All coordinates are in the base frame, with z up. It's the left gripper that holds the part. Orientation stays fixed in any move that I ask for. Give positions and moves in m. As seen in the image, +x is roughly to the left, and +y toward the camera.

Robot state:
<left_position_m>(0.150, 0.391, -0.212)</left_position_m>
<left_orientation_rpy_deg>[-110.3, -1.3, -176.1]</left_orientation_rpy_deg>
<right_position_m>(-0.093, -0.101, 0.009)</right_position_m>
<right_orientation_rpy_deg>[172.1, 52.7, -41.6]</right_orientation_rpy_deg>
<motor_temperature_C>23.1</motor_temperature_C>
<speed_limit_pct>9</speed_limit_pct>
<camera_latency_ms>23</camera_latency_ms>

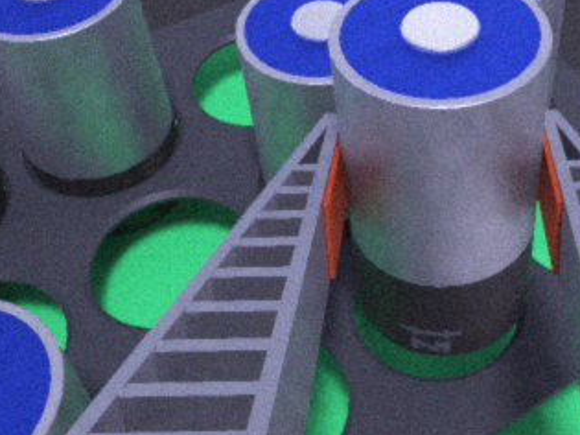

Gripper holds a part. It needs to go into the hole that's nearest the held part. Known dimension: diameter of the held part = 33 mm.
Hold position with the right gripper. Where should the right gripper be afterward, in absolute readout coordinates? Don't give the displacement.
(-0.093, -0.101, 0.009)
